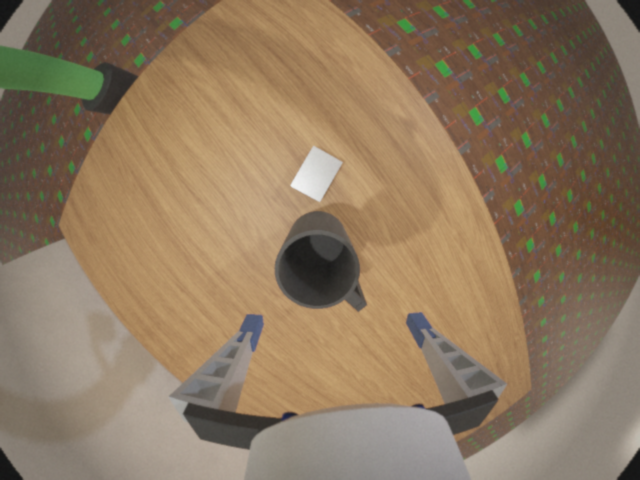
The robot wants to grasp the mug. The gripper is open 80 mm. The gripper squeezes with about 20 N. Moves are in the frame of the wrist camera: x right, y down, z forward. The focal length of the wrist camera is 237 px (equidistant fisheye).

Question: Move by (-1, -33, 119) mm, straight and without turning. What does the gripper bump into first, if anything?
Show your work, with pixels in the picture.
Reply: Path of the gripper's tip: (336, 321) to (328, 251)
Height above the table: 182 mm to 58 mm
After 78 mm, a finger hits the mug at (278, 268).
Answer: The mug
